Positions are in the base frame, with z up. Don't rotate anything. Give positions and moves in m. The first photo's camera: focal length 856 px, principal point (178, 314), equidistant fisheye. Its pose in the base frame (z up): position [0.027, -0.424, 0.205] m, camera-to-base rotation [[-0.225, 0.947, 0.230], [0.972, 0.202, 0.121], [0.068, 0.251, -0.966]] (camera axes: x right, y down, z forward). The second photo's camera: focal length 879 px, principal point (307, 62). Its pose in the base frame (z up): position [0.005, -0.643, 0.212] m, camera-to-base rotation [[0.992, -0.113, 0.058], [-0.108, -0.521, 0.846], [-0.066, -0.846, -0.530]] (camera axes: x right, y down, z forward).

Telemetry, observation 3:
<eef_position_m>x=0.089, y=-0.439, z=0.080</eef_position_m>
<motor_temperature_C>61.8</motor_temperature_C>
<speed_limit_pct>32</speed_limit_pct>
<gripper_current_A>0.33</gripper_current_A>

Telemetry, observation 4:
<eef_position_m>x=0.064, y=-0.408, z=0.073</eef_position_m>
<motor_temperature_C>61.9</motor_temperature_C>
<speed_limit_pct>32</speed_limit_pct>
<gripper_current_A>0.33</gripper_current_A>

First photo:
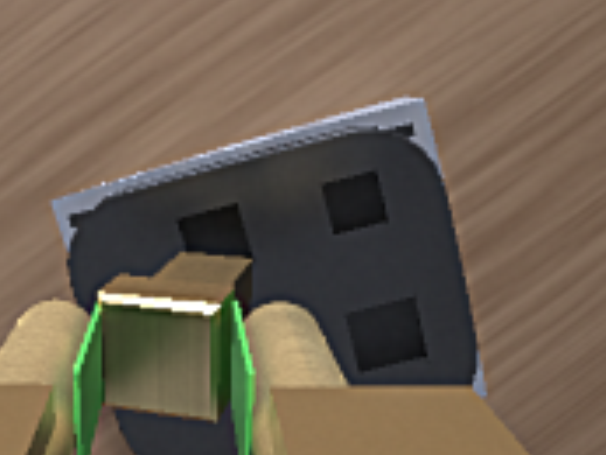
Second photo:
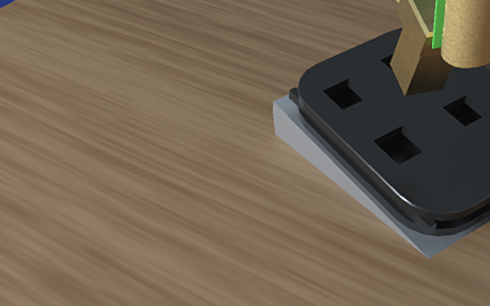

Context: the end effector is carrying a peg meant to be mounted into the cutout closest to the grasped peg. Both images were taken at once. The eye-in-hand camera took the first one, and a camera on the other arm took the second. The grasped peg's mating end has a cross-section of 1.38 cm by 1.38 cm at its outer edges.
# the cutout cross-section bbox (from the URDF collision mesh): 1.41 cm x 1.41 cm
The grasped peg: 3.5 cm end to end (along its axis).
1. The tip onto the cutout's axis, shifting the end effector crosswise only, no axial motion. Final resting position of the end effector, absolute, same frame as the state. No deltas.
x=0.062, y=-0.411, z=0.073
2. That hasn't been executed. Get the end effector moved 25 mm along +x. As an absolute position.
x=0.089, y=-0.408, z=0.073
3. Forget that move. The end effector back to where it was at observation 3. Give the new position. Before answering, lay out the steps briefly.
Now at x=0.064, y=-0.408, z=0.073
Move by x=0.025, y=-0.031, z=0.007
x: 0.064 + 0.025 = 0.089
y: -0.408 - 0.031 = -0.439
z: 0.073 + 0.007 = 0.080
Final answer: x=0.089, y=-0.439, z=0.080
